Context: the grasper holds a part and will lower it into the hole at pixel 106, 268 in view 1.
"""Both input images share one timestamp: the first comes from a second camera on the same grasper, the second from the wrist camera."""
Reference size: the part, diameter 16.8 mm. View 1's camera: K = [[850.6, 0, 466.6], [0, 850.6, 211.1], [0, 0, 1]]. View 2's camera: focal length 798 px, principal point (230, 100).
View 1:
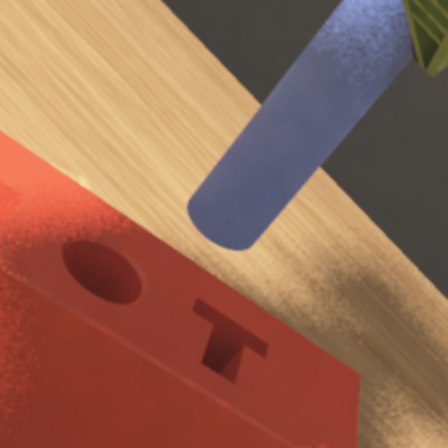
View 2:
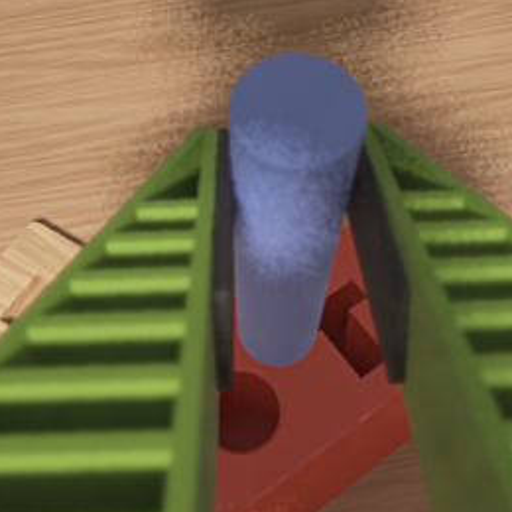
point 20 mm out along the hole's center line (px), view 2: (236, 374)
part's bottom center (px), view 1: (222, 221)
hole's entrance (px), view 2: (239, 408)
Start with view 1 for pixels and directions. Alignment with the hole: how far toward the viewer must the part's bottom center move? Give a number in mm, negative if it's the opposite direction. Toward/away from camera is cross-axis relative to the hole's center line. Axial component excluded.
4
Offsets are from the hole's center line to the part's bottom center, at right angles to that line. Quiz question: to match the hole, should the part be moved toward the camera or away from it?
Toward it
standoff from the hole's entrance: 24 mm
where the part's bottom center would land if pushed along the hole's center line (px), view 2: (277, 371)
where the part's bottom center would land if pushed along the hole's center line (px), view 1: (156, 294)
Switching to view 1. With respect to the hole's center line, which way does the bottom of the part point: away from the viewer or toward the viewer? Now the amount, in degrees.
away, 8°
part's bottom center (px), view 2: (277, 325)
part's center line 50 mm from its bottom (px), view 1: (357, 53)
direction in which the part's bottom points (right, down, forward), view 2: [0.02, 0.54, 0.84]
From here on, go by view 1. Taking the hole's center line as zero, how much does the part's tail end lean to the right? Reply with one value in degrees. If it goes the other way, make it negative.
-3
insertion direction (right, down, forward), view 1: [-0.68, 0.68, 0.27]
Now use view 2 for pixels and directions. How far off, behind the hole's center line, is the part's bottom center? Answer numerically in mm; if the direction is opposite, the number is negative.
8
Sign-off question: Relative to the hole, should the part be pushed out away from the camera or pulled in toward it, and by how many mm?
In toward the camera, 8 mm
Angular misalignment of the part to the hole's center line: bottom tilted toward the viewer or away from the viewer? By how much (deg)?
away, 8°
